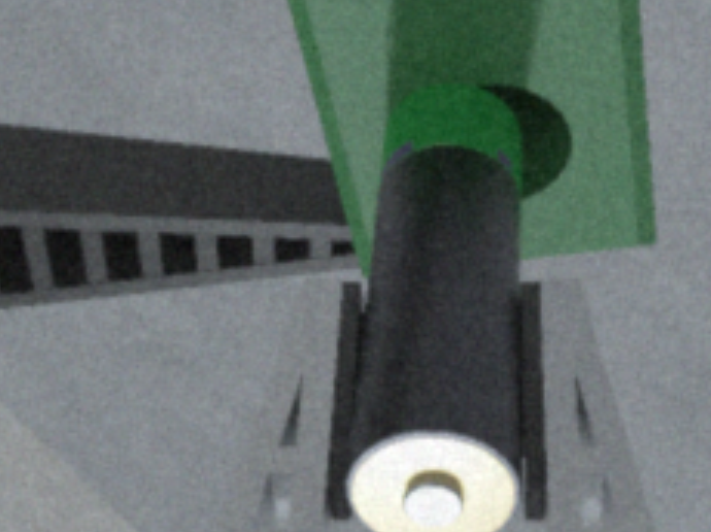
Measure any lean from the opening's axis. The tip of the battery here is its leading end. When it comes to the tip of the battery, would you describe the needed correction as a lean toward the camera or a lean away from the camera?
Toward

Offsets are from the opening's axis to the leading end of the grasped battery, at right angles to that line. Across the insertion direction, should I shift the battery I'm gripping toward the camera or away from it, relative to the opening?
I should shift it away from the camera.

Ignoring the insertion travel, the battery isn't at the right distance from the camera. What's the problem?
It's too close to the camera.

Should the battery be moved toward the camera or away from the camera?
away from the camera

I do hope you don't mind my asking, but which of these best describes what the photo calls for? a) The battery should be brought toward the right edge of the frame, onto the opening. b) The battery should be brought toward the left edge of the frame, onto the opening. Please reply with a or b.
a

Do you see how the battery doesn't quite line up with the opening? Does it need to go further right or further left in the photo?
It needs to go further right.

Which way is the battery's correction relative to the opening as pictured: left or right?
Right

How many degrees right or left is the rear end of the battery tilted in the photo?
2° left.

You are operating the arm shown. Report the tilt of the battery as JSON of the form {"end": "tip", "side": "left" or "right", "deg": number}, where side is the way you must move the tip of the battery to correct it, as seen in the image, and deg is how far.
{"end": "tip", "side": "left", "deg": 2}

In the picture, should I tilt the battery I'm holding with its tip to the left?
Yes
